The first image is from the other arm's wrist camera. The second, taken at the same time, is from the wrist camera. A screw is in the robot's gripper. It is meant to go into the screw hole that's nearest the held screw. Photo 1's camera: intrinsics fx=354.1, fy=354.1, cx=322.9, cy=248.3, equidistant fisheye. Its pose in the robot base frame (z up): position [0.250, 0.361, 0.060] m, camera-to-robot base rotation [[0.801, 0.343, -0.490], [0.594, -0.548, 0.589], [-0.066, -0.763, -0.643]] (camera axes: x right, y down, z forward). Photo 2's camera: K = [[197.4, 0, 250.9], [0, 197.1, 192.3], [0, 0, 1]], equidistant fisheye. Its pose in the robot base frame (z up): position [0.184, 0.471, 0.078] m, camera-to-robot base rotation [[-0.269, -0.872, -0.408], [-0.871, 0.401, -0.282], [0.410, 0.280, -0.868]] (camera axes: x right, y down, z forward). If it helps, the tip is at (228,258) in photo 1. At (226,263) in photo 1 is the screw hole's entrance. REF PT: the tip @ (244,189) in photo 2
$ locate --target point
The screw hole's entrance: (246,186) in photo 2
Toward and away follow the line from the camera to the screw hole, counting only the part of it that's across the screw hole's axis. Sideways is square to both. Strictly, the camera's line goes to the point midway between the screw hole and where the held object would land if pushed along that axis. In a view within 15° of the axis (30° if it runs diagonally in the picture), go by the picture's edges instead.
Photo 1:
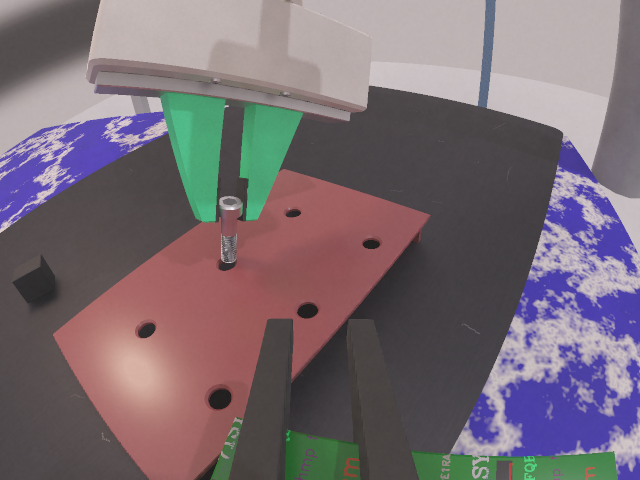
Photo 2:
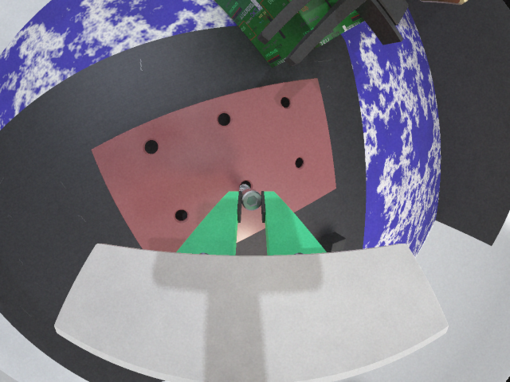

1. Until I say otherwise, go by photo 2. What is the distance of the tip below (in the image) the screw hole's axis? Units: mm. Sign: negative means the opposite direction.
+1.1
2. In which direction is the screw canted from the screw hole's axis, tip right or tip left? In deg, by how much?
right, 13°
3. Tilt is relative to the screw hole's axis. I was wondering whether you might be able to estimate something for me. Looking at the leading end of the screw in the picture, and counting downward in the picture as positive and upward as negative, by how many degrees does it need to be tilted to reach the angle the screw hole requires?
-4°
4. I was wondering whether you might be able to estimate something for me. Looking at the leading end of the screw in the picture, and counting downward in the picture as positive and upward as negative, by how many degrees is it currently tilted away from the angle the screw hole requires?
+4°
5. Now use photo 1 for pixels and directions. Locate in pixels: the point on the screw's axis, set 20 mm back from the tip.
(229,225)
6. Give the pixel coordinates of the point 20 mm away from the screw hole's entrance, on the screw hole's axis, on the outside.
(216,231)
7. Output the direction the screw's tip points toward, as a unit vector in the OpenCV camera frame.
[-0.16, 0.81, 0.57]
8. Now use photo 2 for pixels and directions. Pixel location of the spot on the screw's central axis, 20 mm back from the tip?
(248,195)
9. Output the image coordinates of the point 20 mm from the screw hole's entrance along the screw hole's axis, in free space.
(257,194)
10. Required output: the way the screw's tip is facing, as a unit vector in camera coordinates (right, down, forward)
[-0.18, -0.24, 0.95]
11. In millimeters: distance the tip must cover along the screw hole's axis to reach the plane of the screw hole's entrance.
1.0 mm
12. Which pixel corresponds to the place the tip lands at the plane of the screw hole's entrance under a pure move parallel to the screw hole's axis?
(243,188)
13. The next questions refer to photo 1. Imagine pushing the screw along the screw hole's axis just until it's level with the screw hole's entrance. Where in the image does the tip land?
(229,260)
